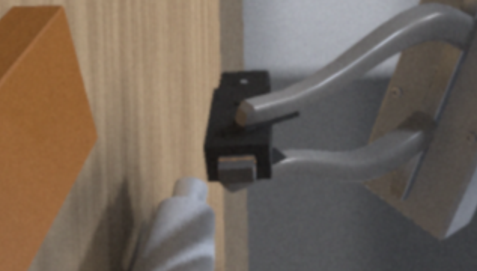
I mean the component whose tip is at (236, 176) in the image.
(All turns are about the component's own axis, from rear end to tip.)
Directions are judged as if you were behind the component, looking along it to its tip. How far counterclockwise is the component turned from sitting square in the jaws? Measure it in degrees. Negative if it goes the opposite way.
-17.4
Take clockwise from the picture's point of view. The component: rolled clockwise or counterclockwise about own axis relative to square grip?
Counterclockwise
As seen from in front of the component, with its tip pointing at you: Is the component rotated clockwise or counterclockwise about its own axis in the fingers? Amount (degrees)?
17.4° counterclockwise
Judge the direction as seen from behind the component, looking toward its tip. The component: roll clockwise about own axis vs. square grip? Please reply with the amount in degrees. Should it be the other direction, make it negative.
17.4
